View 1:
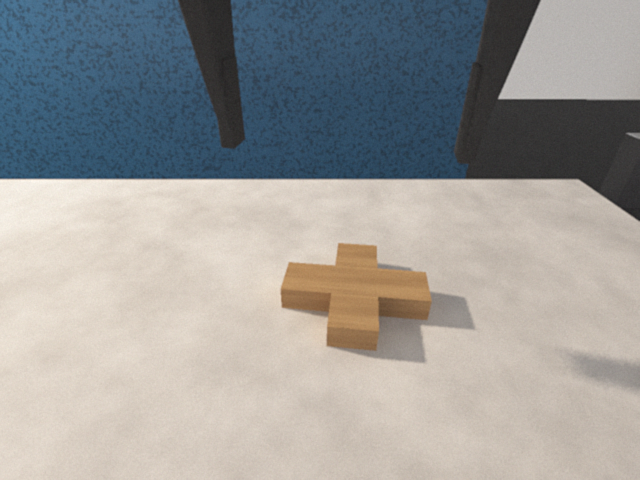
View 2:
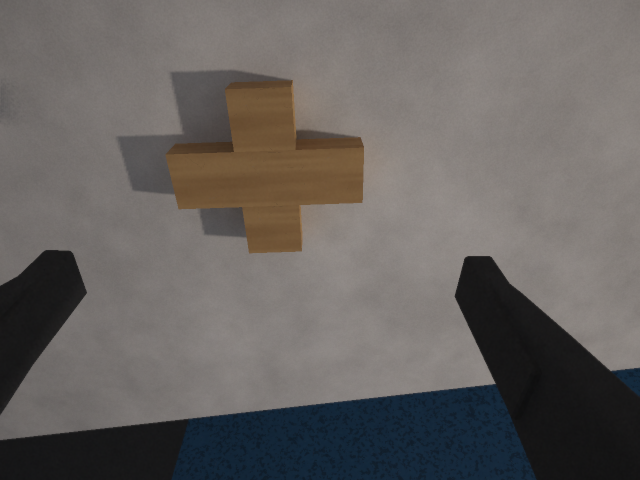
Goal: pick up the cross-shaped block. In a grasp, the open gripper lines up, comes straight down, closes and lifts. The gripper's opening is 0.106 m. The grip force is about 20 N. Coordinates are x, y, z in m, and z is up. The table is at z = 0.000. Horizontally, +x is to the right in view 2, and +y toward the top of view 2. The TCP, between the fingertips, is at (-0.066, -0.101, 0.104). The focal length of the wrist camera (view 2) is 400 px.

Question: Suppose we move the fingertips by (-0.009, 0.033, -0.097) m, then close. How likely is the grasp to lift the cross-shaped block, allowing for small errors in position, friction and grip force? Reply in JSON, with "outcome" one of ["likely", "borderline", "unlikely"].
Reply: {"outcome": "likely"}

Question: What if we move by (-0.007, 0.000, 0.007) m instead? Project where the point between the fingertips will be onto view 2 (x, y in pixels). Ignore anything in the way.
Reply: (243, 290)

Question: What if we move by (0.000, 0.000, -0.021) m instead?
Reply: (277, 235)

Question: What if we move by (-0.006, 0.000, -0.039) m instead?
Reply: (264, 210)

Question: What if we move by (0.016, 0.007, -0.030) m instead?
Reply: (325, 203)

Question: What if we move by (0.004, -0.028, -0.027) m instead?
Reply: (295, 290)

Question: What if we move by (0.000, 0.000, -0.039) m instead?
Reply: (281, 210)

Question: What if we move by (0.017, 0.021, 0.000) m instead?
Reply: (333, 206)

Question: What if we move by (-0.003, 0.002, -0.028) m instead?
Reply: (270, 220)
